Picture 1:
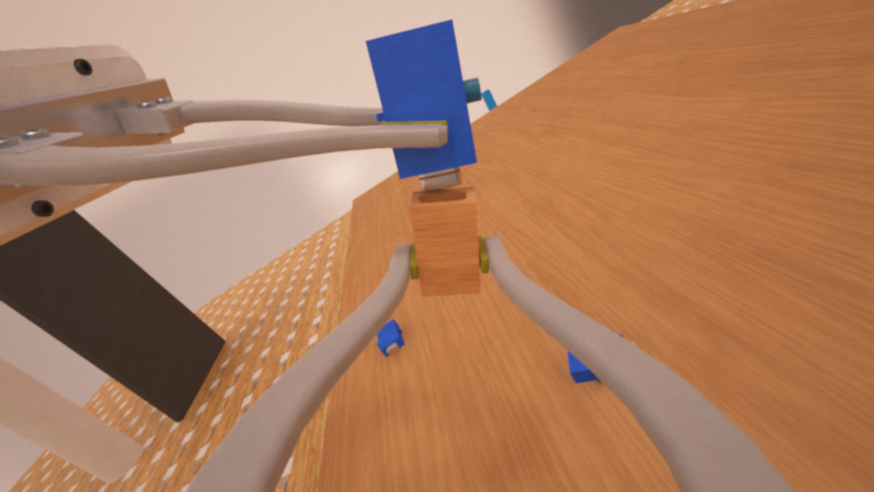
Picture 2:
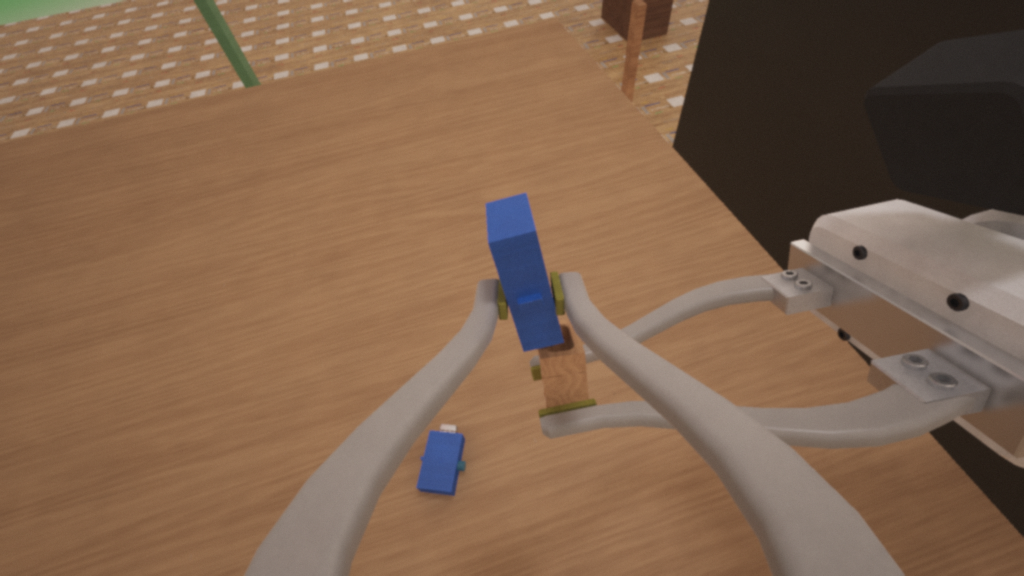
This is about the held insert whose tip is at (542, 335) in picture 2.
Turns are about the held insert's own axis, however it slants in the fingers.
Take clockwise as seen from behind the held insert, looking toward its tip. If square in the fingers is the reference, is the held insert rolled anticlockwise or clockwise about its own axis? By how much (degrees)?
4 deg anticlockwise
